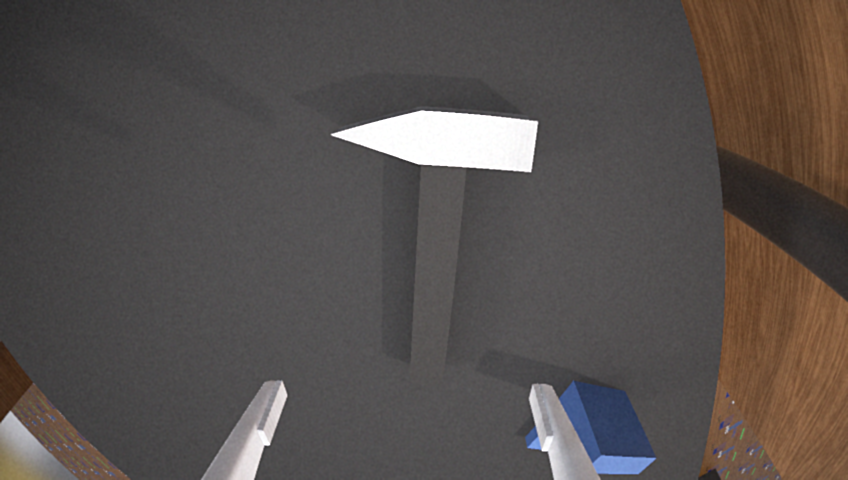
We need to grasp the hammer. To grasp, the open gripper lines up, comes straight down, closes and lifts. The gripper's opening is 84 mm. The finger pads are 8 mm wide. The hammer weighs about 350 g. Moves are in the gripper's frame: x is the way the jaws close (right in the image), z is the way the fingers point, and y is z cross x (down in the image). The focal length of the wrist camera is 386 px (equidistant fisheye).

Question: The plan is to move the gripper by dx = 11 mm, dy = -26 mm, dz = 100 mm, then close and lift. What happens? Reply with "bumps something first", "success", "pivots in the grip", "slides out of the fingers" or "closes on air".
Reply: success

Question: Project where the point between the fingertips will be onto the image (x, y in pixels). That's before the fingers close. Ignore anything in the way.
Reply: (436, 209)

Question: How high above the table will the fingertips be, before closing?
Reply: 6 mm
